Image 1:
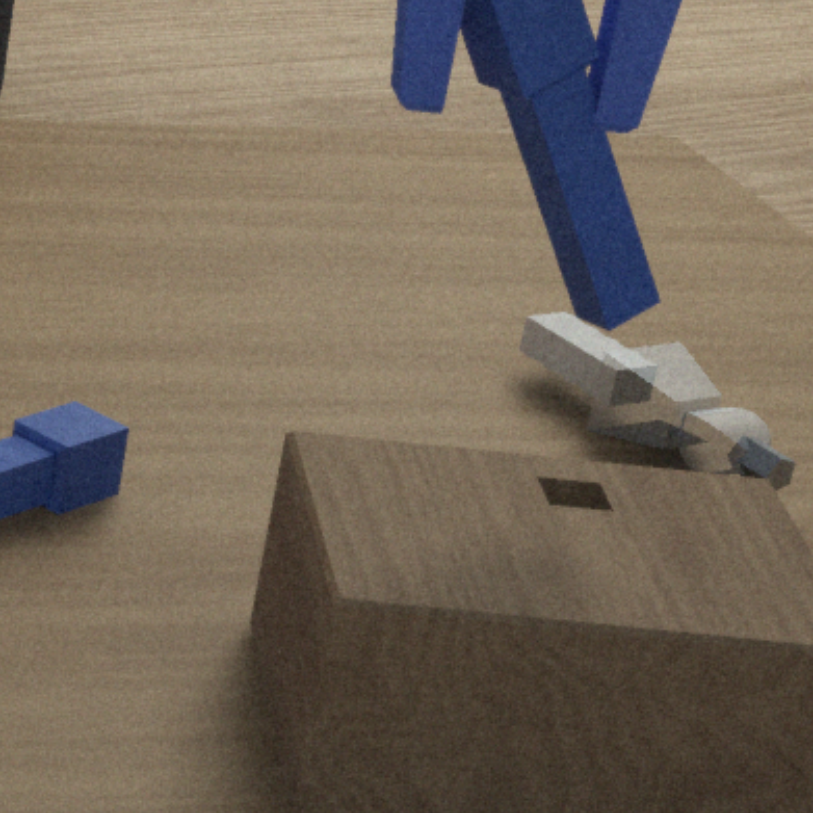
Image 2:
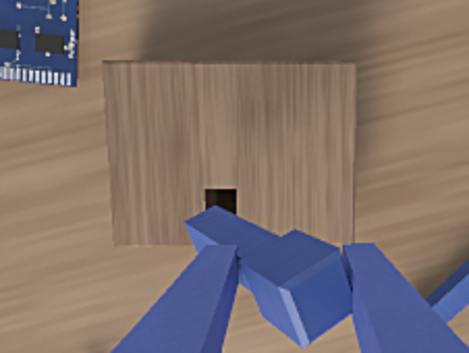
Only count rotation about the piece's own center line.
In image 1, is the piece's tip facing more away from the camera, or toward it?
Away

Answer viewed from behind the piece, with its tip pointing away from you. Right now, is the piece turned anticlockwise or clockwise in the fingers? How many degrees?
Anticlockwise, 21 deg
